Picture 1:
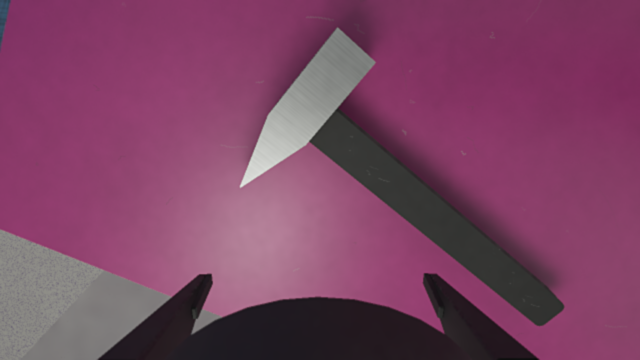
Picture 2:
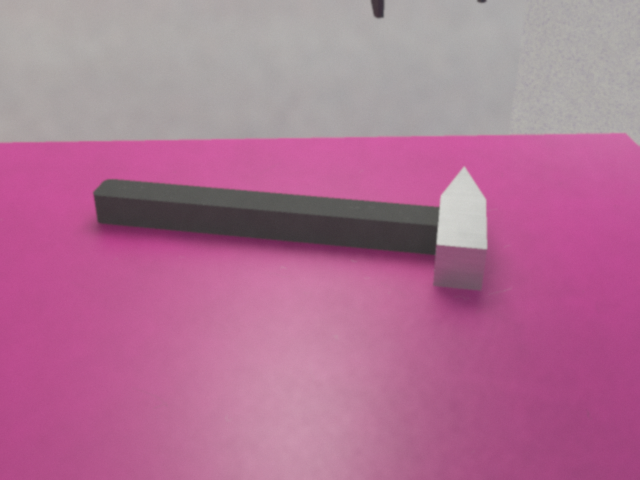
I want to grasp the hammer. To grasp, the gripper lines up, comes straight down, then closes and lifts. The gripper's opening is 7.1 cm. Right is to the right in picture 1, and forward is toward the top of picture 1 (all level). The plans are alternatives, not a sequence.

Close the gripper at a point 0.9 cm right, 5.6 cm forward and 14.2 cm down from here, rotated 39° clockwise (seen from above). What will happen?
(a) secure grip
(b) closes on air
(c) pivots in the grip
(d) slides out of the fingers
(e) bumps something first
a

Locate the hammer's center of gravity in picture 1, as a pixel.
[325, 119]

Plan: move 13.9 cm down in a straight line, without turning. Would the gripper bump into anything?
Yes.
